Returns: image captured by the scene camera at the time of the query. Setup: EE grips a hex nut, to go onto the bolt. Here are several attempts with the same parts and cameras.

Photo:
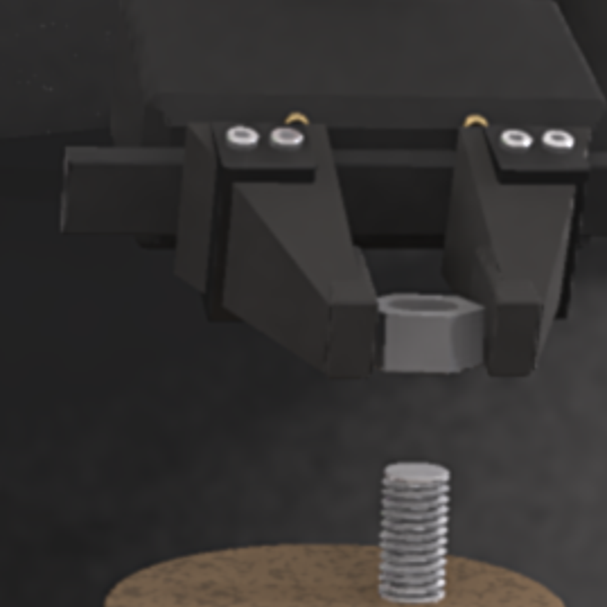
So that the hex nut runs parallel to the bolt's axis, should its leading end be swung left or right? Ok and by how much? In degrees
0 degrees

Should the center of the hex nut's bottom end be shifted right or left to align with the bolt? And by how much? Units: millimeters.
0.0 mm

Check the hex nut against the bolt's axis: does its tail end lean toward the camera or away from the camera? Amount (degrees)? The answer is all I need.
0 degrees
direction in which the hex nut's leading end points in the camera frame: [-0.05, 0.99, 0.12]

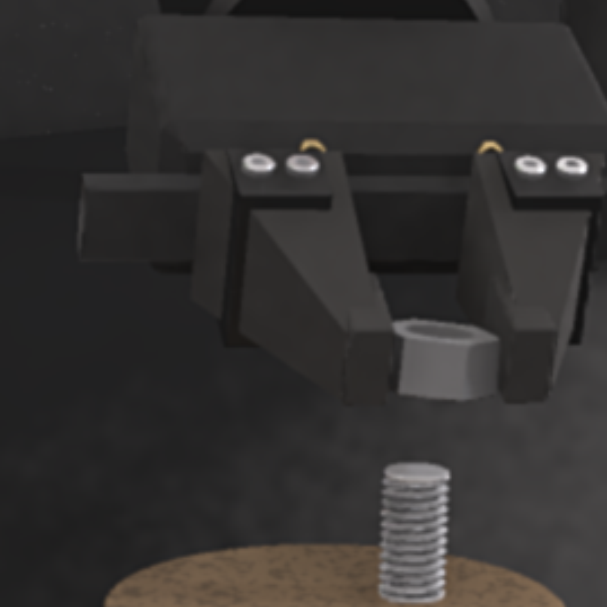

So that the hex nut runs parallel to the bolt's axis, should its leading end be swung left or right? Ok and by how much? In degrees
right, 4 degrees

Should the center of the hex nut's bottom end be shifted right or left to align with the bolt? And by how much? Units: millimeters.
left, 2.5 mm

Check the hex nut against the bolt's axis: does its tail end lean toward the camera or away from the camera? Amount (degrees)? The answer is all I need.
away, 1 degree
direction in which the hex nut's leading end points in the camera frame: [-0.12, 0.99, 0.10]

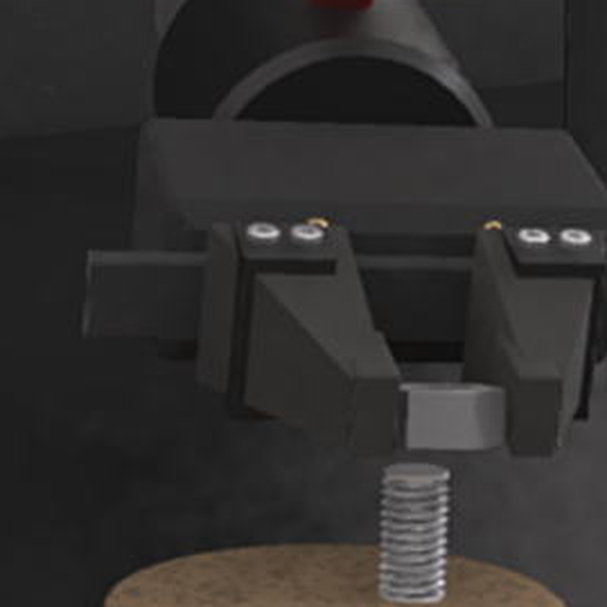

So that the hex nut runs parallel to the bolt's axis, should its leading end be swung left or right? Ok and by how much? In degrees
left, 1 degree

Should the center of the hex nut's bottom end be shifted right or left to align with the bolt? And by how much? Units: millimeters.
left, 4.5 mm

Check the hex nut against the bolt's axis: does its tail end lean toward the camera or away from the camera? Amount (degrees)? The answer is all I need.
away, 8 degrees
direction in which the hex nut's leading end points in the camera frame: [-0.03, 1.00, -0.02]

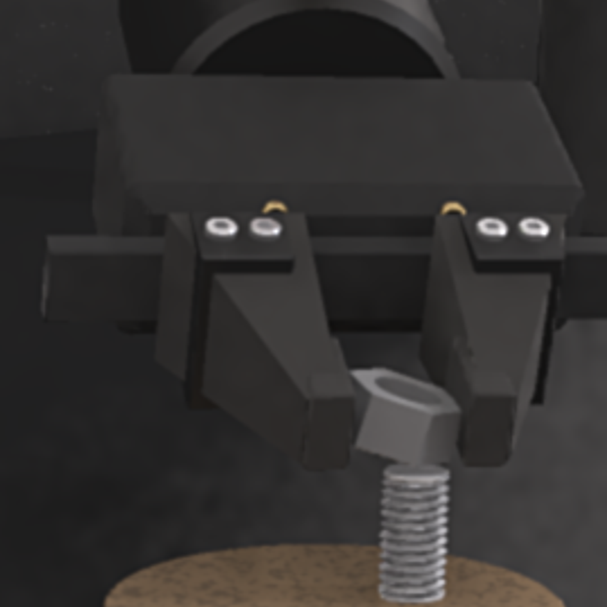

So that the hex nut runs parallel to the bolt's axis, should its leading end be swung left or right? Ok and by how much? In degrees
right, 16 degrees

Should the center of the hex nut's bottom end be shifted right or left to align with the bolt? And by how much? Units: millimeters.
right, 4.9 mm

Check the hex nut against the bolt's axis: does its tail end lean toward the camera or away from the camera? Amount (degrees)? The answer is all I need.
toward, 3 degrees
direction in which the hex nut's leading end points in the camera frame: [-0.32, 0.93, 0.15]

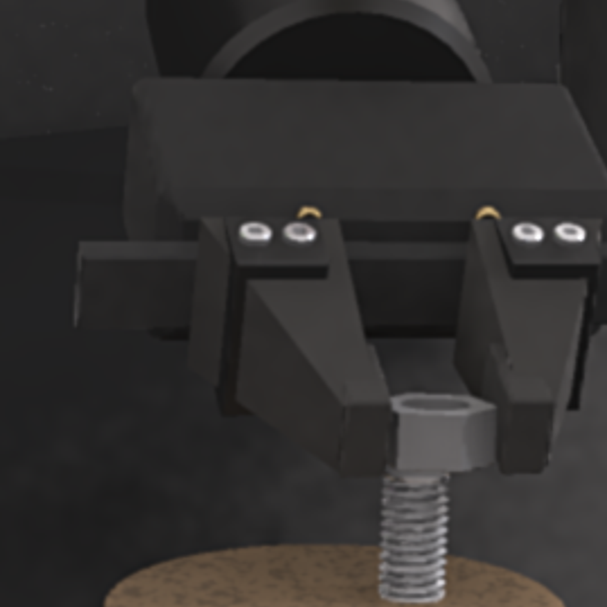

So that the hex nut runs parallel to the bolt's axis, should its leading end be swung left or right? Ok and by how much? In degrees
0 degrees

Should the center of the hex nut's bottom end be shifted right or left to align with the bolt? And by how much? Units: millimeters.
left, 2.9 mm

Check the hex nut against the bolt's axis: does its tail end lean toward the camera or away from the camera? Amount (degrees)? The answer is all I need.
away, 2 degrees
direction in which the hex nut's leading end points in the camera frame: [-0.04, 1.00, 0.09]

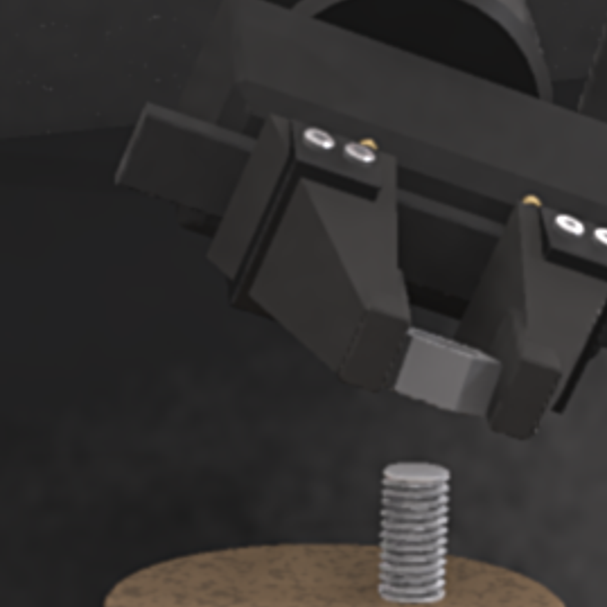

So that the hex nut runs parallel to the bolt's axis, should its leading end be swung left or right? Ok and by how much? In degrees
right, 17 degrees

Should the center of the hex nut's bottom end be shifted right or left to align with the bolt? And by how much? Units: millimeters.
left, 1.3 mm

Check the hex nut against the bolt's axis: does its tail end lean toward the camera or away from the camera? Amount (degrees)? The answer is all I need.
away, 6 degrees
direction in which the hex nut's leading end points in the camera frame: [-0.34, 0.94, -0.01]

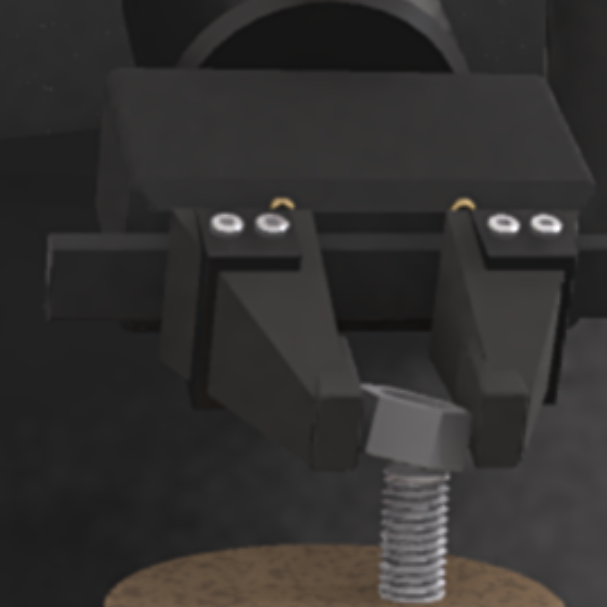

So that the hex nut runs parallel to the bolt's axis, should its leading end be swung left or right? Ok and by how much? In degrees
right, 12 degrees

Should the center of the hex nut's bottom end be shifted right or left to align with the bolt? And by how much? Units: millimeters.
right, 2.9 mm

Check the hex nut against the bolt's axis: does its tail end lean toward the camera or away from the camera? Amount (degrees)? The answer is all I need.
away, 6 degrees
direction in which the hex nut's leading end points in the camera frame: [-0.25, 0.97, 0.00]

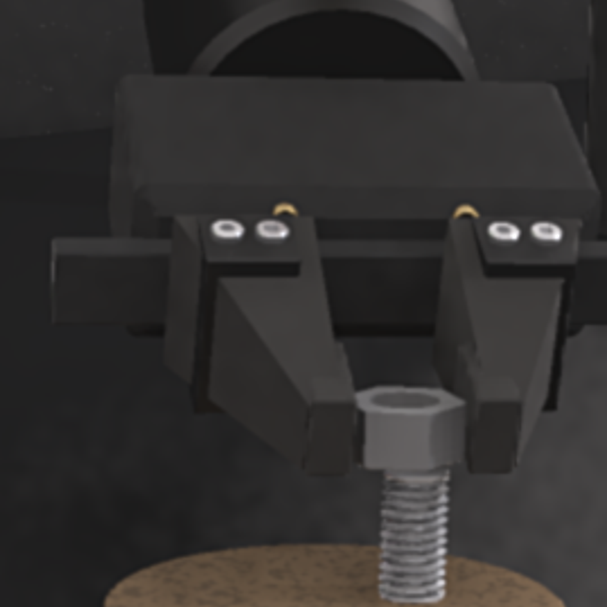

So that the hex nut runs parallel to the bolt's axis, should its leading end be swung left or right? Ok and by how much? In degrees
left, 1 degree

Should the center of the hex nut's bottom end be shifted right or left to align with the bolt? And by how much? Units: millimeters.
right, 2.5 mm

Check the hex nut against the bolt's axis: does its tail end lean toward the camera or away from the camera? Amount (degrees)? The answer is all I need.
toward, 1 degree
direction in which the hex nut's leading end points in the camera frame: [-0.04, 0.99, 0.14]
